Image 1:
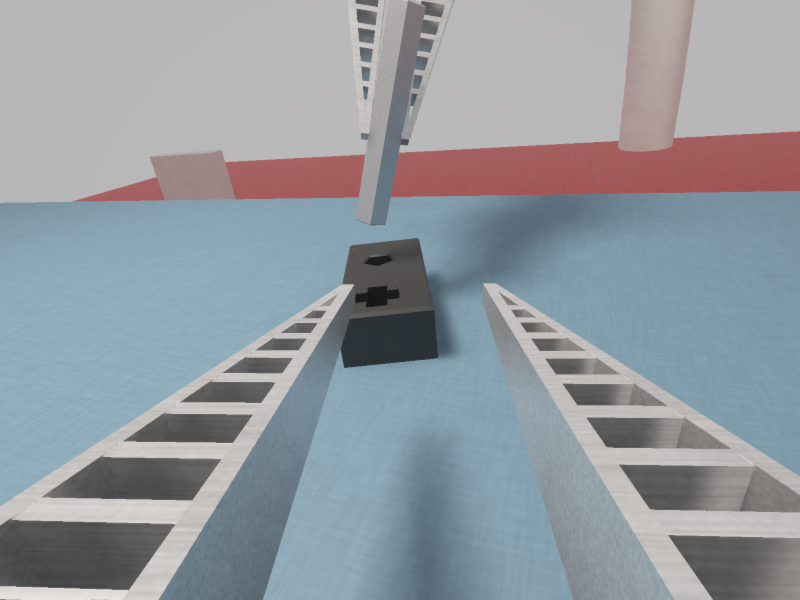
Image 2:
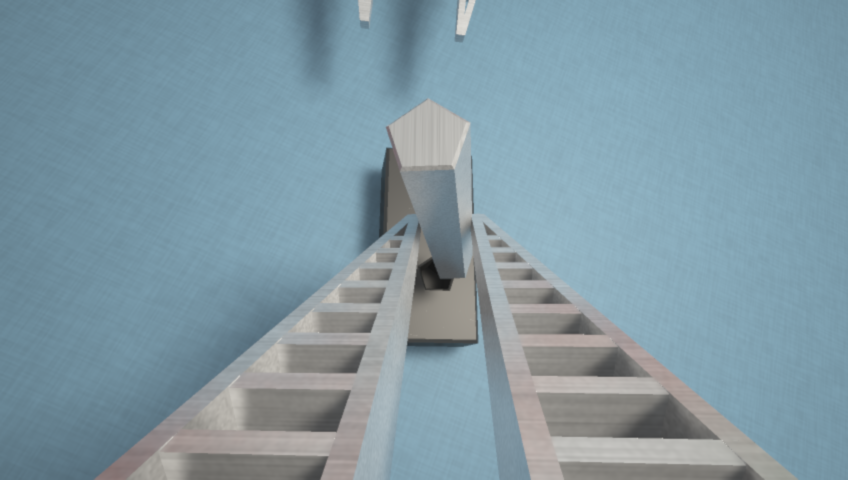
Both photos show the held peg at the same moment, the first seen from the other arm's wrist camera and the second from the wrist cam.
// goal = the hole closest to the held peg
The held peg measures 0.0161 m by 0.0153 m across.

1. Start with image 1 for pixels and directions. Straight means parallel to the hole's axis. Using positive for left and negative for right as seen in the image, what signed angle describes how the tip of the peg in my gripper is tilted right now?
17°
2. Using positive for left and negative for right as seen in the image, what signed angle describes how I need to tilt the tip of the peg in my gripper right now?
-17°
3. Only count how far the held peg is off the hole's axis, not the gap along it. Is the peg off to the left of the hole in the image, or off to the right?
It's off to the left.
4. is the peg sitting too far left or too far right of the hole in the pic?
too far left
